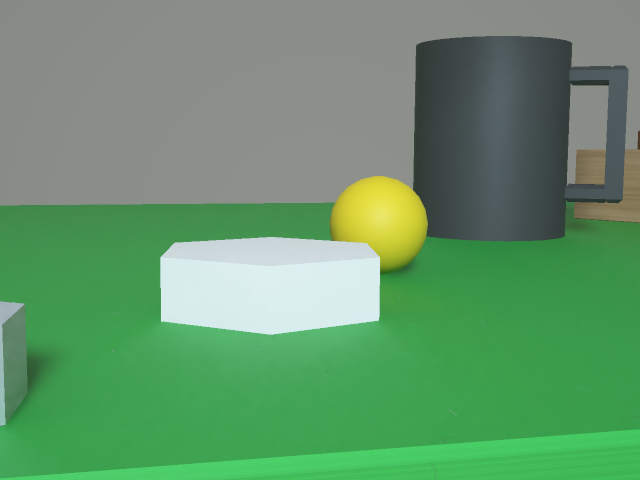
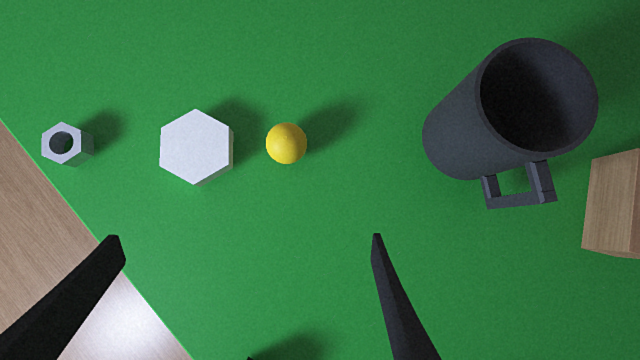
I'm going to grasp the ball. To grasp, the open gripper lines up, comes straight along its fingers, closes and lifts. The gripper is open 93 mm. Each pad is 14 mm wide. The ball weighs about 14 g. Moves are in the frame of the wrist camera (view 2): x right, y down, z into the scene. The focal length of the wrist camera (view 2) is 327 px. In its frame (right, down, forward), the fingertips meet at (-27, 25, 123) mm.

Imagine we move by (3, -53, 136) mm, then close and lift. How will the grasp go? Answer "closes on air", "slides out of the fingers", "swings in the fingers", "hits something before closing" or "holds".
closes on air

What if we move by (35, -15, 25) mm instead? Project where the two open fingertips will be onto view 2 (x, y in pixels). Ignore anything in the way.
(234, 201) and (440, 201)
